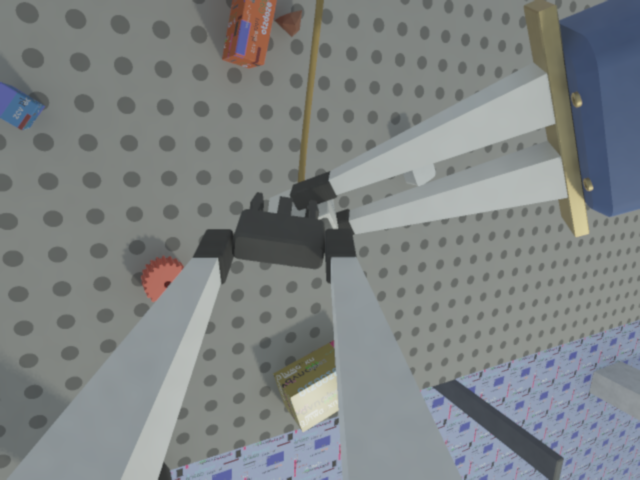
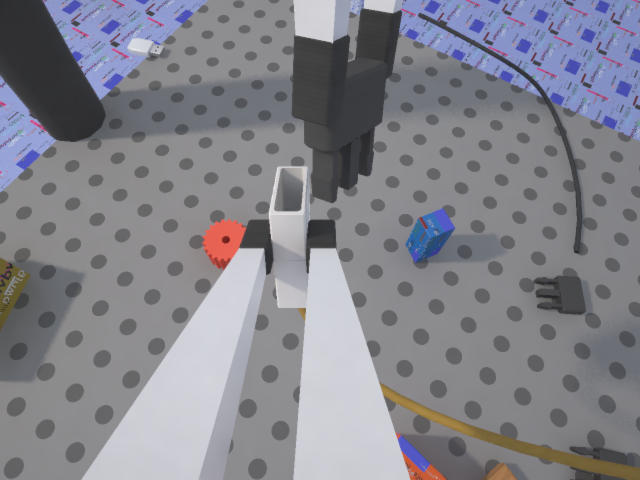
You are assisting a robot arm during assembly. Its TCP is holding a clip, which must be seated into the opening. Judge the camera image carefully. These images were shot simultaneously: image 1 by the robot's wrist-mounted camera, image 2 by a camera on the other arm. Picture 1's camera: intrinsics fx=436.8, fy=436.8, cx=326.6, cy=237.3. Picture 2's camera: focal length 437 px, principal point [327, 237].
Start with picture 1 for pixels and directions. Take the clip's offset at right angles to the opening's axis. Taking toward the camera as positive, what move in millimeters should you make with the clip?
-16 mm

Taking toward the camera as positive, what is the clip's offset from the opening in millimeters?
16 mm

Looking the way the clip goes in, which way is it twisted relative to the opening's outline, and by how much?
Clockwise, 34°

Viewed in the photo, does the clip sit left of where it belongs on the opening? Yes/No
Yes

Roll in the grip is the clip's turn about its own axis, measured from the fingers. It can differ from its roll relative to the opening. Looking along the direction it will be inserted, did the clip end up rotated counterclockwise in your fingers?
No

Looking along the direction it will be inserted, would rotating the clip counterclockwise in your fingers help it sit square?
Yes

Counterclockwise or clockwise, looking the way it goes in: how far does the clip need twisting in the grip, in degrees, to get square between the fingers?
counterclockwise, 9 degrees

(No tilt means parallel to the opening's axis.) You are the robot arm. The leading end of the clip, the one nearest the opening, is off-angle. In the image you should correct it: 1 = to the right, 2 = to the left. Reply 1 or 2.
2

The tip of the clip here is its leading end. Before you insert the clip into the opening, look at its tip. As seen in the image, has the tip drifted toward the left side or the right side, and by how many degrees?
The right side, 3 degrees

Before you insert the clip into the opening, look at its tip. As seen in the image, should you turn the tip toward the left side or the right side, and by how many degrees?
The left side, 3 degrees
